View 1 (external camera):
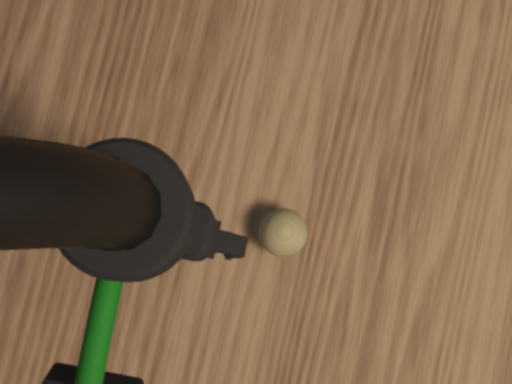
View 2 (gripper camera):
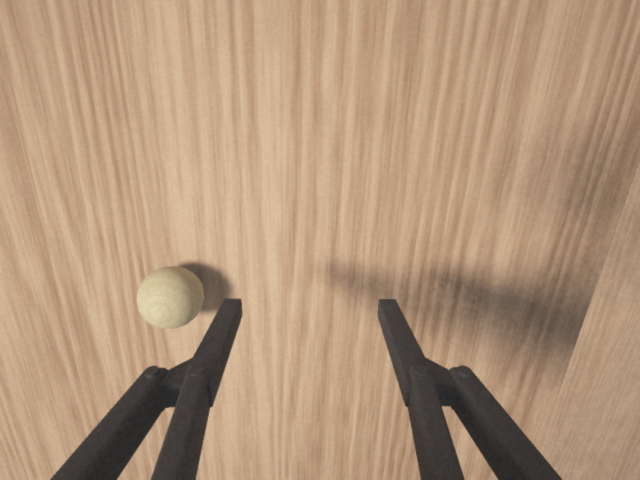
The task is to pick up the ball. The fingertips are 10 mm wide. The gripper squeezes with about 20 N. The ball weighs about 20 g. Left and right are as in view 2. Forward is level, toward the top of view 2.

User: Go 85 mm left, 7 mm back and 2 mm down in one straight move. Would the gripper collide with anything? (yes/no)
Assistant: no
